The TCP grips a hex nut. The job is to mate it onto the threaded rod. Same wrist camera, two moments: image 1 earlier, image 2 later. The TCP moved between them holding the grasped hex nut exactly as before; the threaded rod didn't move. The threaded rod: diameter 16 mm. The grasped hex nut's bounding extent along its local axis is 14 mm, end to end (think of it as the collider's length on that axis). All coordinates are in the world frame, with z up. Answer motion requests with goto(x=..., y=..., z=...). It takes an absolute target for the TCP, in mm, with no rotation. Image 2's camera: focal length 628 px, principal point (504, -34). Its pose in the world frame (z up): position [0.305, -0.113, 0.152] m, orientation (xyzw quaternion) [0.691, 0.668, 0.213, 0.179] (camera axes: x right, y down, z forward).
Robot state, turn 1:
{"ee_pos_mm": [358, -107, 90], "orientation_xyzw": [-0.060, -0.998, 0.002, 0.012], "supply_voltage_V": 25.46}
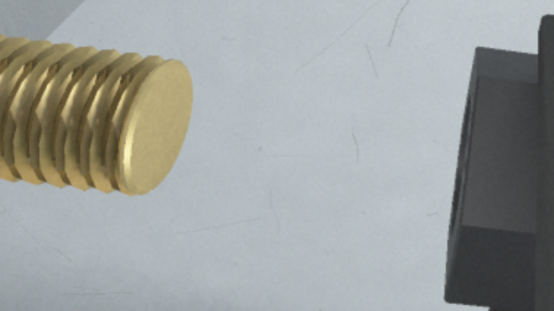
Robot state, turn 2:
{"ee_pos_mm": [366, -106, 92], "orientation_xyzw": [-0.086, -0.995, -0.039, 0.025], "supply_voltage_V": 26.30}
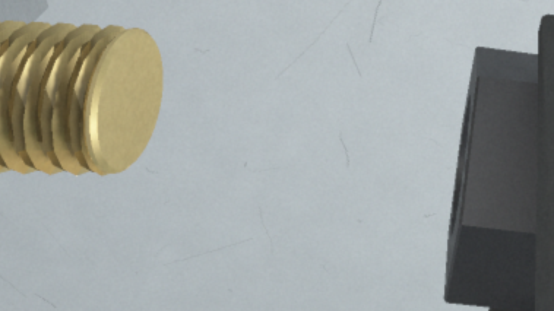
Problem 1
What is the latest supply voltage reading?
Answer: 26.30 V

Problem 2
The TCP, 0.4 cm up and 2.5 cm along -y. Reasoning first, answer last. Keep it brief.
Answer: Now at [366, -106, 92]
Move by [0, -25, 4]
x: 366 + 0 = 366
y: -106 - 25 = -131
z: 92 + 4 = 96
Answer: goto(x=366, y=-131, z=96)

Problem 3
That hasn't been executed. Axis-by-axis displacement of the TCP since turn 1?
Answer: [8, 1, 2]
